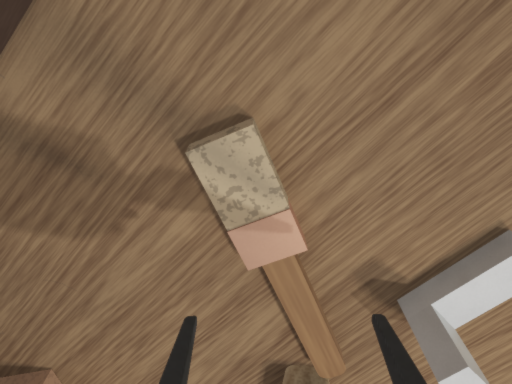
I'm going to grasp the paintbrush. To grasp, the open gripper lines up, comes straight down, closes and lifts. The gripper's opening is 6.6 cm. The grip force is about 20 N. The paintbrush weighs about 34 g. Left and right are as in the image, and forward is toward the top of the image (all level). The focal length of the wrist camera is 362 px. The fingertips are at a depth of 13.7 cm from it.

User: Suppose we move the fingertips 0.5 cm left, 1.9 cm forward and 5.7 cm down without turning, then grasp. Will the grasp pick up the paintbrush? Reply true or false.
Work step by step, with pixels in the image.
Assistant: Open fingertips: (200, 203) and (334, 201)
Their height above the table: 0.7 cm
Way in: clear.
The fingers overlap it by 0.6 cm from their tips.
Width at the pads: 3.6 cm
Once gripped, the pads press on it about 20° from head-on.
Weight: about 34 g
Center of mass: (278, 256), 3.5 cm horizontally from the middle of where it's gripped
The pads can hold that.
Answer: true

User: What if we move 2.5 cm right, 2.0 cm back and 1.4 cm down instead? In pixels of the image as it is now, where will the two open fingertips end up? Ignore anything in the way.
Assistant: (262, 329) and (414, 327)

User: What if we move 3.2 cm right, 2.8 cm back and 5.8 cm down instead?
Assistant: (272, 276) and (391, 274)

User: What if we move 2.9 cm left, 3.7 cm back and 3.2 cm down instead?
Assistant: (153, 325) and (284, 323)

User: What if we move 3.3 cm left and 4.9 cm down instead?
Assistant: (145, 245) and (277, 243)

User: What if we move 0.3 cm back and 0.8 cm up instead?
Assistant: (194, 343) and (376, 341)
